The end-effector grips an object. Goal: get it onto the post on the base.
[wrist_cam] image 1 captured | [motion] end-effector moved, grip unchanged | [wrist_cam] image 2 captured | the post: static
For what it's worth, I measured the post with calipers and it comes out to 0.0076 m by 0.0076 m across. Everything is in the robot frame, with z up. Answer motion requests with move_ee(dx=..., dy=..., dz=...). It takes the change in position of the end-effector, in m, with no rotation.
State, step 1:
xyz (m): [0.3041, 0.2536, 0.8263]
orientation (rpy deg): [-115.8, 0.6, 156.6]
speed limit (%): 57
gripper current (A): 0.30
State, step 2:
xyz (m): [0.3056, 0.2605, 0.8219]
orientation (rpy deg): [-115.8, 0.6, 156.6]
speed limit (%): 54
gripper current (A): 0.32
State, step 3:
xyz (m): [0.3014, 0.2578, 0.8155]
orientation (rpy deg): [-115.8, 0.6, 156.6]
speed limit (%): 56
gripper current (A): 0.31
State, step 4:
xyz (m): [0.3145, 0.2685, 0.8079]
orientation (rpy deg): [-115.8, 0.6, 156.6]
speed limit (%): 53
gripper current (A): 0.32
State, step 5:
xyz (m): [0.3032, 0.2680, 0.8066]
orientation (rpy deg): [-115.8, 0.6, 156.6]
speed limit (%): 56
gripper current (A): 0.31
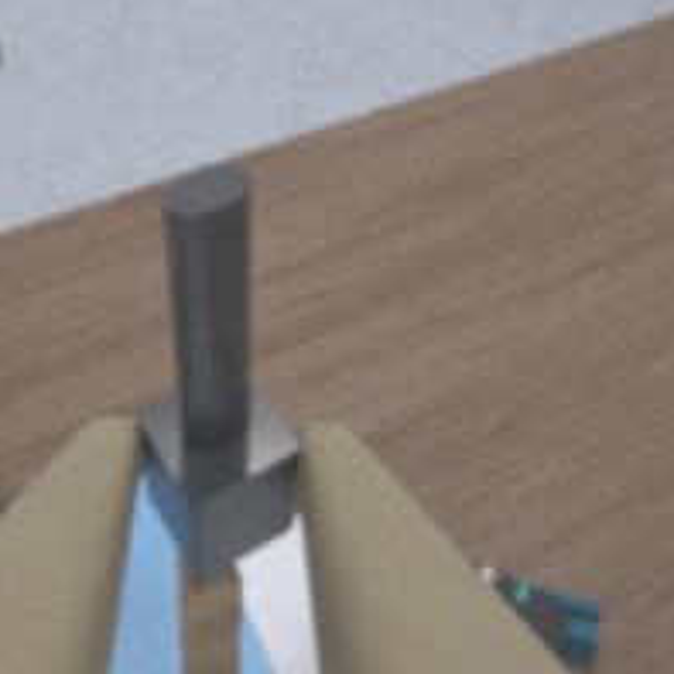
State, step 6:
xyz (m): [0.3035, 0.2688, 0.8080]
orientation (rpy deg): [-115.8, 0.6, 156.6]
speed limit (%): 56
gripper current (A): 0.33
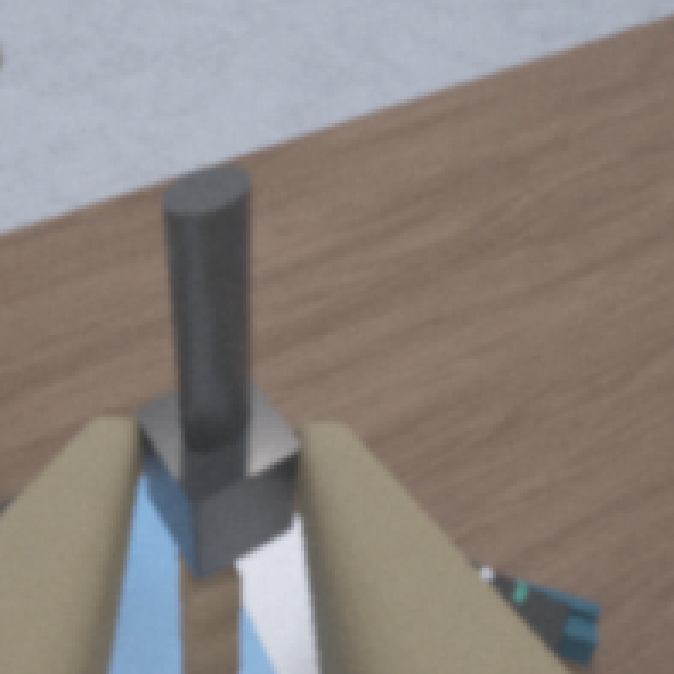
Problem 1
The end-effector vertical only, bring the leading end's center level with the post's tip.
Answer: move_ee(dx=0.0000, dy=0.0000, dz=-0.0125)
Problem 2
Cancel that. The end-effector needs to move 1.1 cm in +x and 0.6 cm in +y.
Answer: move_ee(dx=0.0110, dy=0.0060, dz=0.0000)
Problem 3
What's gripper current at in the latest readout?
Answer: 0.33 A
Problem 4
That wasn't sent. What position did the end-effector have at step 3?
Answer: [0.3014, 0.2578, 0.8155]
